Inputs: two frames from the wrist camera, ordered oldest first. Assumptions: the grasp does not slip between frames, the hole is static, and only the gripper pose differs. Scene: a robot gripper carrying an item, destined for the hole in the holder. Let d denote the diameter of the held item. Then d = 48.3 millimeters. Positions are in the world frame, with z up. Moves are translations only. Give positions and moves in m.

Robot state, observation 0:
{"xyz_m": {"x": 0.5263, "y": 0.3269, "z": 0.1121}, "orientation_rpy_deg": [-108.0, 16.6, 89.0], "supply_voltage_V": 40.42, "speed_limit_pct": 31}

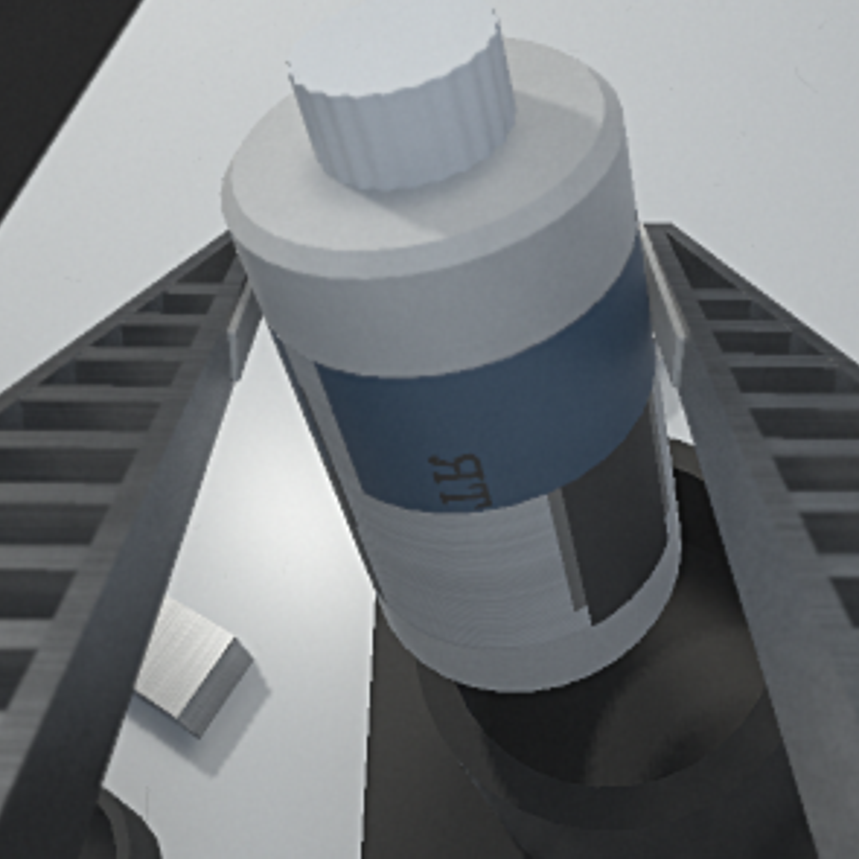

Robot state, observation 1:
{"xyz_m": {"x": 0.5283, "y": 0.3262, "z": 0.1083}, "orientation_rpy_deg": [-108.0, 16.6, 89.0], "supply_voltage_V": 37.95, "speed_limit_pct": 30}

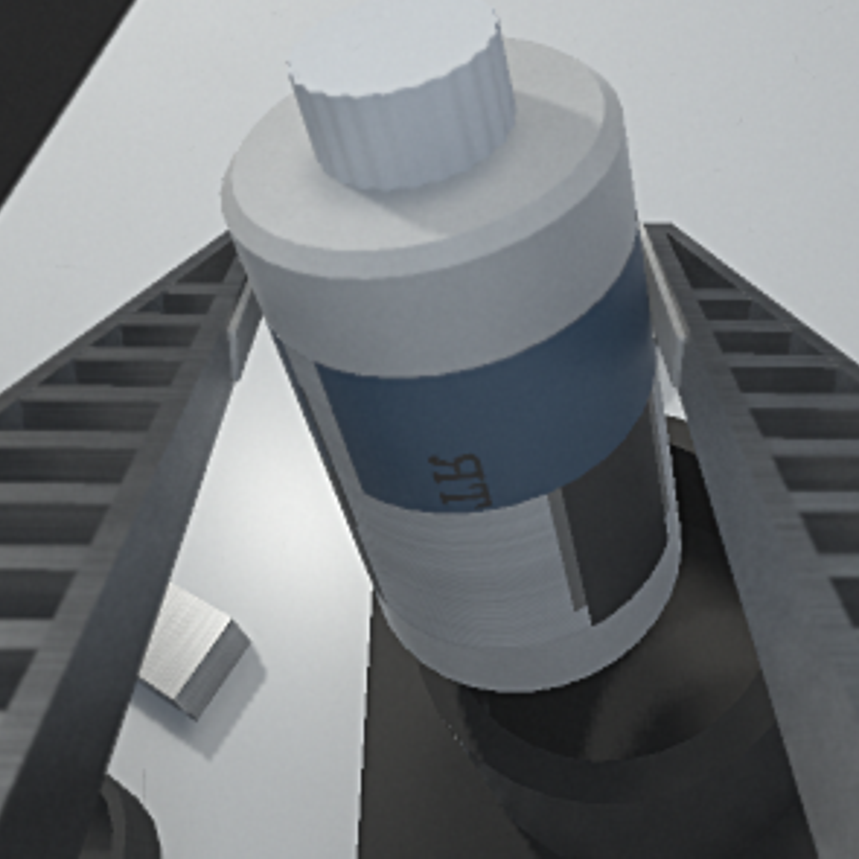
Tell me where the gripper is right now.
{"x": 0.5283, "y": 0.3262, "z": 0.1083}

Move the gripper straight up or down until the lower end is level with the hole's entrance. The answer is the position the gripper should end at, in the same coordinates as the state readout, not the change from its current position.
{"x": 0.5283, "y": 0.3262, "z": 0.0975}

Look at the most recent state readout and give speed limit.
30%

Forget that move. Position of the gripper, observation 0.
{"x": 0.5263, "y": 0.3269, "z": 0.1121}

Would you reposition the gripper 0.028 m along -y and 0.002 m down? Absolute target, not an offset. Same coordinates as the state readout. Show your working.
Now at {"x": 0.5283, "y": 0.3262, "z": 0.1083}
Move by {"x": 0.0000, "y": -0.0280, "z": -0.0020}
x: 0.5283 + 0.0000 = 0.5283
y: 0.3262 - 0.0280 = 0.2982
z: 0.1083 - 0.0020 = 0.1063
Final answer: {"x": 0.5283, "y": 0.2982, "z": 0.1063}
